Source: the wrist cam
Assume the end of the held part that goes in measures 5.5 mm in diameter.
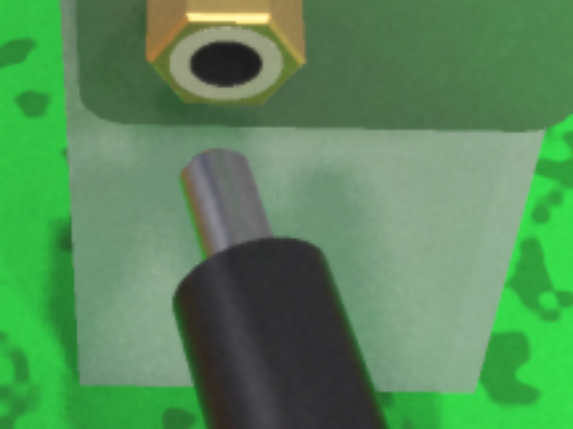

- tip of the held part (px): (211, 164)
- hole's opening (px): (225, 64)
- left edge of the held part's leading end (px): (186, 169)
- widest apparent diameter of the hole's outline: 73 px
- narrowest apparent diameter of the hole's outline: 47 px
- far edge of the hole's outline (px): (226, 87)
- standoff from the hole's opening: 8.8 mm
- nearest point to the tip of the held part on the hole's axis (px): (227, 155)
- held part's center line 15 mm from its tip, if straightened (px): (212, 343)
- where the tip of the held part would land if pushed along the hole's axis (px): (210, 73)
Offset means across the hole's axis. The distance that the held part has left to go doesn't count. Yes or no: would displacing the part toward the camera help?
Yes
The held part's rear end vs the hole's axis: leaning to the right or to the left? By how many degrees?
15° right
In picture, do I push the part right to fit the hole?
Yes
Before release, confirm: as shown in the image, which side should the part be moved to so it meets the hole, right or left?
Right
